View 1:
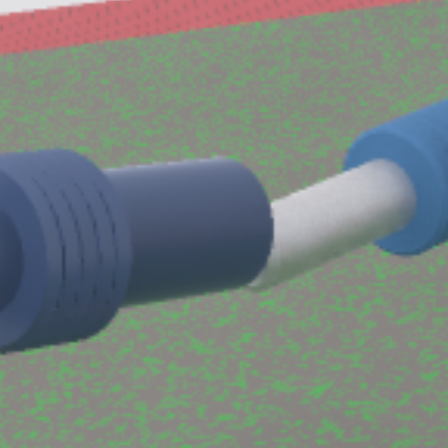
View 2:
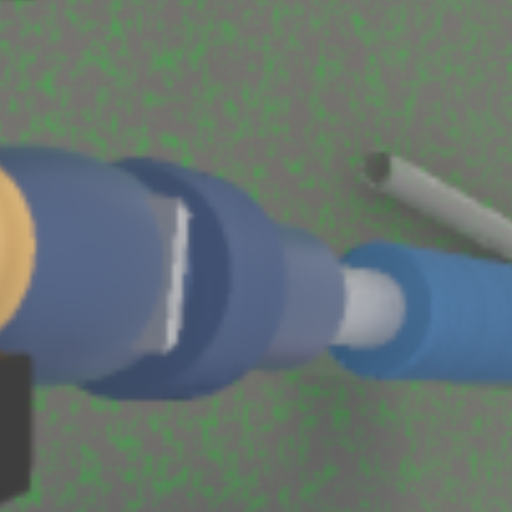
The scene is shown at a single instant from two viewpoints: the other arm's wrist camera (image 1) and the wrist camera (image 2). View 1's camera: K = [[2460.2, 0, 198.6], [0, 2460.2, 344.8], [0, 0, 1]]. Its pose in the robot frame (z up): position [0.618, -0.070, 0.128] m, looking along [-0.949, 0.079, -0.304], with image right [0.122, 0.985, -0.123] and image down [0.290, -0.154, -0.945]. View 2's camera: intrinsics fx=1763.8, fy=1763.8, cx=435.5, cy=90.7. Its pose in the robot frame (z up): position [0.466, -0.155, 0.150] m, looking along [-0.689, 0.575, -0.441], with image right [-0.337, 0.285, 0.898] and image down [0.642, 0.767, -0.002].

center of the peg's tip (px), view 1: (243, 256)
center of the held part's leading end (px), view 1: (225, 223)
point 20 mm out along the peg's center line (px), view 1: (117, 311)
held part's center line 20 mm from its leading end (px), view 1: (93, 241)
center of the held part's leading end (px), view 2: (278, 297)
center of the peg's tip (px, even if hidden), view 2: (253, 296)
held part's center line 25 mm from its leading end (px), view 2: (176, 284)
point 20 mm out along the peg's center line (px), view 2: (136, 283)
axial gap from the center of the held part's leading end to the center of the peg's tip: 2 mm
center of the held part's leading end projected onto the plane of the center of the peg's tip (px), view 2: (290, 299)
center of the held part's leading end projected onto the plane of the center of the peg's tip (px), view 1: (239, 217)

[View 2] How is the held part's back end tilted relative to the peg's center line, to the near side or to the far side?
near side

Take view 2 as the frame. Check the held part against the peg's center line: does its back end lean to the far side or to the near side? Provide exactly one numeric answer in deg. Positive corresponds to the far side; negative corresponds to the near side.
-11

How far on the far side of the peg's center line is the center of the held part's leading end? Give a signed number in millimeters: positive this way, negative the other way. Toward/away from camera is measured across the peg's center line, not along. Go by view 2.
-4

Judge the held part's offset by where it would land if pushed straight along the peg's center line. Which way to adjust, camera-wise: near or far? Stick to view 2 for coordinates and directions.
Far.

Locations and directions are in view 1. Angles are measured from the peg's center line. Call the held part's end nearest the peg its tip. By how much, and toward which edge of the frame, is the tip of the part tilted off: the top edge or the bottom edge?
10° toward the bottom edge

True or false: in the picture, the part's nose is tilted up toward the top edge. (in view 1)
False
